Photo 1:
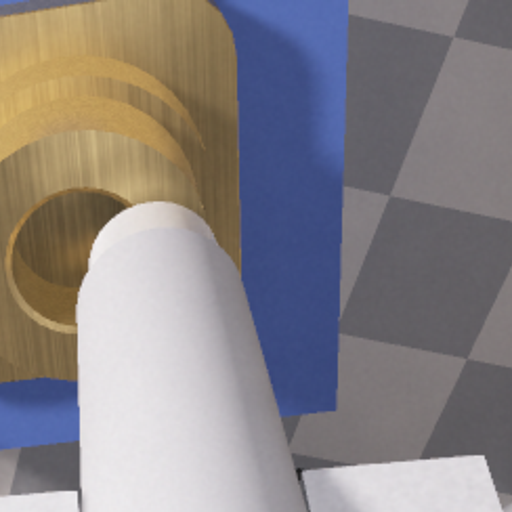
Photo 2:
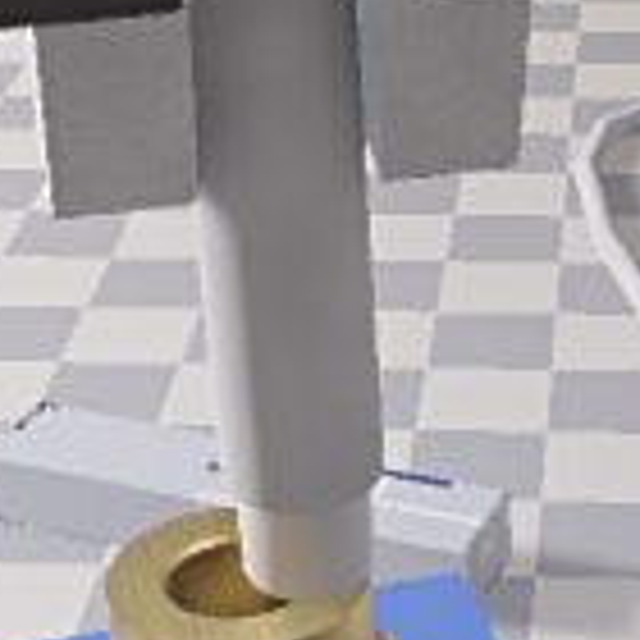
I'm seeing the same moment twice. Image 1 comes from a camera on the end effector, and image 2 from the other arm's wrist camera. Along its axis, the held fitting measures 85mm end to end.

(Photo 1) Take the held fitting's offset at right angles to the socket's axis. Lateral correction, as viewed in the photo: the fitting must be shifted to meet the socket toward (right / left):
Left

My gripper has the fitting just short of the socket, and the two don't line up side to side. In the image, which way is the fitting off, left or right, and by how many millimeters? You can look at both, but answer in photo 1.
Right, 7.3 mm

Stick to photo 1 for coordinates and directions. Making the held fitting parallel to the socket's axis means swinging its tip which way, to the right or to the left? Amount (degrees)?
1.2 degrees left

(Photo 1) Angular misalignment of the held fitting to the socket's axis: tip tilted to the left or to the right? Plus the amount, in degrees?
1.2 degrees right

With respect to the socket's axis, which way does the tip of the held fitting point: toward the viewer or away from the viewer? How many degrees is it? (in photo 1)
0.5 degrees toward
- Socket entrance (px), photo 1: (80, 263)
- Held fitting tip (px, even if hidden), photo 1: (153, 263)
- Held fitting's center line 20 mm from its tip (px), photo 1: (166, 349)
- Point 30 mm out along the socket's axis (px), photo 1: (92, 397)
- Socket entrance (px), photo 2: (237, 574)
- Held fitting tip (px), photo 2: (311, 565)
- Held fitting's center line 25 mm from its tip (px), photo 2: (292, 346)
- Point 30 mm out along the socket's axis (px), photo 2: (215, 306)
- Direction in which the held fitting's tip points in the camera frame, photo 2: [0.05, 0.85, 0.52]
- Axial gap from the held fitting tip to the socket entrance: 0.3 mm
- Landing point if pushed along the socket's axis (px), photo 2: (311, 567)
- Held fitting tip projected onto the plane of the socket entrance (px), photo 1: (153, 262)

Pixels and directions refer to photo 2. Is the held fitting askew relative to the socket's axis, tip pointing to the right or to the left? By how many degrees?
1.0 degrees right

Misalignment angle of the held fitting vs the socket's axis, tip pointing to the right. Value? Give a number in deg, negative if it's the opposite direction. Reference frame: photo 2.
1.0
